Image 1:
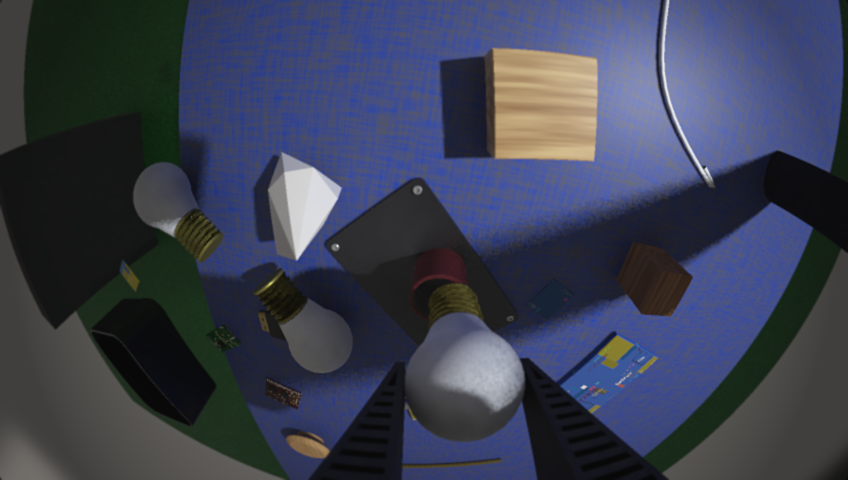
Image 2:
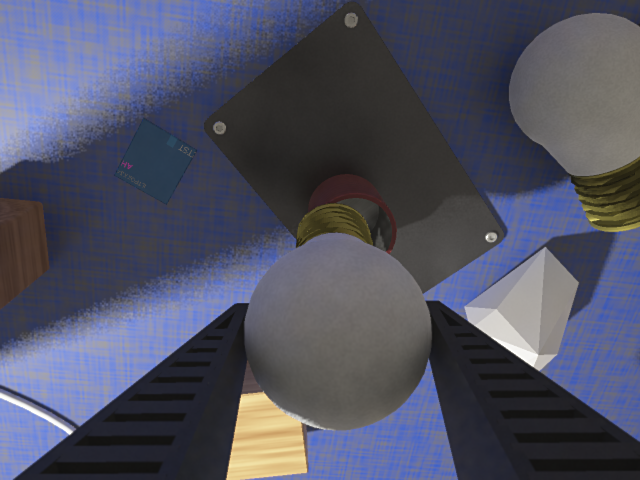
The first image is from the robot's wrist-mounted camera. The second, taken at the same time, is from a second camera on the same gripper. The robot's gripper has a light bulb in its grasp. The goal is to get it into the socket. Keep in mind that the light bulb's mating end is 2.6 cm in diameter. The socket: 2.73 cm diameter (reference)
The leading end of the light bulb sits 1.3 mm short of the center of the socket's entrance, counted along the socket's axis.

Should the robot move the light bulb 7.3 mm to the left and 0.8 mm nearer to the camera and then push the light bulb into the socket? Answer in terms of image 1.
Not yet. Swing the light bulb's tail end 4° to the left and 4° further from the camera, pivoting on its leading end. Then make that move, and guide it straight in.

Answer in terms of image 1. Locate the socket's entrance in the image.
(438, 300)

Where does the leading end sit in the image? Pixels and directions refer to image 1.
(453, 303)

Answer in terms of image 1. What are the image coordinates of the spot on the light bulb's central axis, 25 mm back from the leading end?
(457, 334)

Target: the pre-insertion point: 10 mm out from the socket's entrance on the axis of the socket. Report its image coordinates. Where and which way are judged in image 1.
(438, 312)

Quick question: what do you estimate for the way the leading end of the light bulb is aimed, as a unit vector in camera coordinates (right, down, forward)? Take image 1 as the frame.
[0.00, -0.38, 0.92]

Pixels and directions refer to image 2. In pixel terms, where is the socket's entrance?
(353, 235)

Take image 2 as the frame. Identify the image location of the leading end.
(333, 235)

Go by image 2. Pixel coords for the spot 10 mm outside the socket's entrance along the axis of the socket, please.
(357, 245)

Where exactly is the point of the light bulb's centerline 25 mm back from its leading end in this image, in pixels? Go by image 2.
(334, 270)

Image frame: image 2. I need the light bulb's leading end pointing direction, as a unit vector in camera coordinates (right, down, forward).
[0.01, -0.43, 0.90]

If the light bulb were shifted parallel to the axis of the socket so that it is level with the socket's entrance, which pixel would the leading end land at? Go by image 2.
(333, 234)

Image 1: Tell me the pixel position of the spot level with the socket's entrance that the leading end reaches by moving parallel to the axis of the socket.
(453, 301)

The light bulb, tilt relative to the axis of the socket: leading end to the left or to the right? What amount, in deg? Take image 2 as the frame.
5° right

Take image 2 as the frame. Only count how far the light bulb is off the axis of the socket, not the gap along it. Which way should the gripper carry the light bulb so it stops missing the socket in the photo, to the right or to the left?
It should carry it to the right.
